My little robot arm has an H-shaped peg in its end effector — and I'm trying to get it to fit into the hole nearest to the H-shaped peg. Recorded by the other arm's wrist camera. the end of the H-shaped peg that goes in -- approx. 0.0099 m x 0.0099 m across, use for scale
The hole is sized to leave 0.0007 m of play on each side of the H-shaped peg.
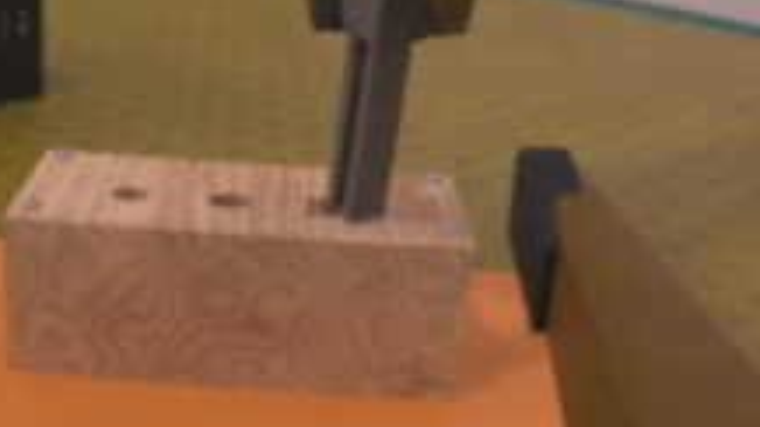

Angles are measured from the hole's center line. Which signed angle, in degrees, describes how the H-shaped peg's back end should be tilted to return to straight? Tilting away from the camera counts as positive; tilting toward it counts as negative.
+9.1°
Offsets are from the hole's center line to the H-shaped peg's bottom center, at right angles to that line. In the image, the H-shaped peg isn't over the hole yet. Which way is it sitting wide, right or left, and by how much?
Right, 5.6 mm
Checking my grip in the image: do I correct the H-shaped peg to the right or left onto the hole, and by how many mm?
Left, 5.6 mm
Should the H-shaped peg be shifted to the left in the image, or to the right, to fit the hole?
It should be shifted to the left.
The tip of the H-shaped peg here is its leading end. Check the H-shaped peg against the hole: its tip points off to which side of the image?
Left
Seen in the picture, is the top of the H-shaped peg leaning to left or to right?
right
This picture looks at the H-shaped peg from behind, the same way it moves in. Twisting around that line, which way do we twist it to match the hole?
Clockwise.
